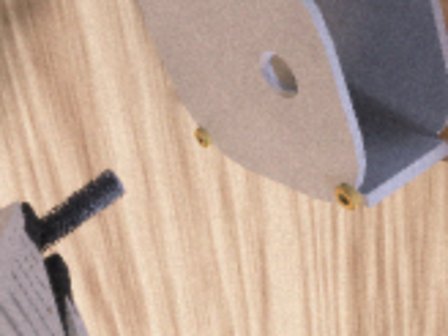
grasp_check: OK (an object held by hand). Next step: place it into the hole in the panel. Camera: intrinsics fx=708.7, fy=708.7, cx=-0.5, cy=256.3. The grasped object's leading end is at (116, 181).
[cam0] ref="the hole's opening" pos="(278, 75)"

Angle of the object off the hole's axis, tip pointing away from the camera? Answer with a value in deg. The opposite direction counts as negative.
-1

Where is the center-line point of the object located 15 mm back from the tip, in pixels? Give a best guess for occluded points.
(47, 231)

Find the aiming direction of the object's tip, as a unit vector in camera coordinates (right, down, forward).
[0.81, -0.59, 0.01]

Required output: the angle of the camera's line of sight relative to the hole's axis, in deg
63°

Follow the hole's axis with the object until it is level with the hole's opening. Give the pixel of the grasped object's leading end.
(277, 72)

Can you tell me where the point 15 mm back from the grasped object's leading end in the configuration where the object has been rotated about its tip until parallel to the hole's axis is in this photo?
(46, 229)
